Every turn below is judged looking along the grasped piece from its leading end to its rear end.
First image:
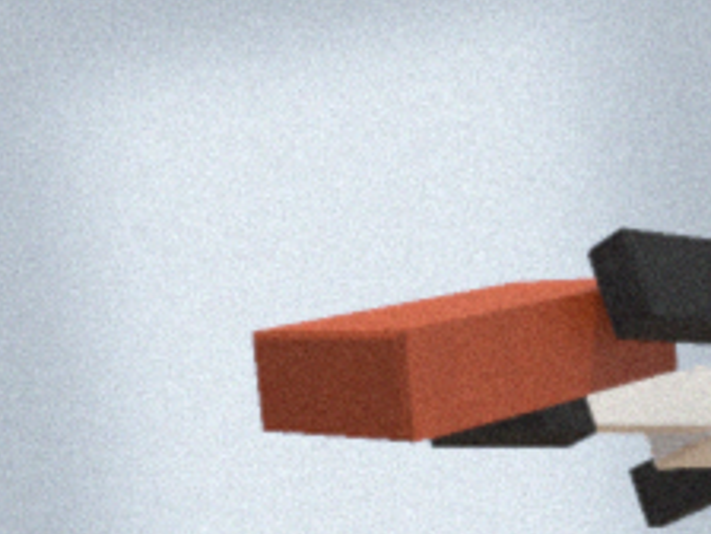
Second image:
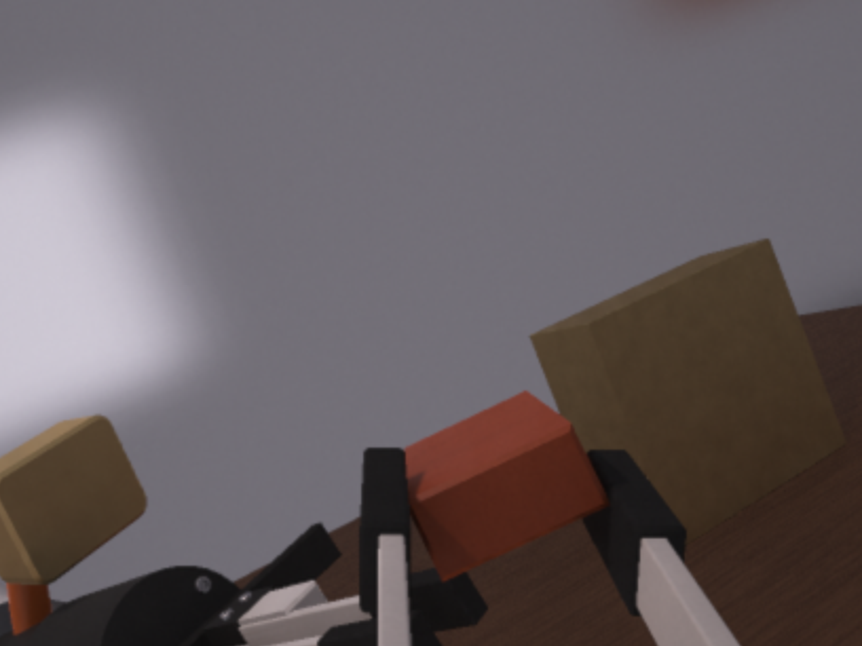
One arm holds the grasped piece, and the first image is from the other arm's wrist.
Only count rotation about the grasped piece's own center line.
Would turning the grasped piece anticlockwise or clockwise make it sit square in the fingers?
Anticlockwise

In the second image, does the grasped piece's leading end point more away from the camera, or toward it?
Away

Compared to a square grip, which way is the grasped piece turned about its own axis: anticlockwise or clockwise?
Clockwise
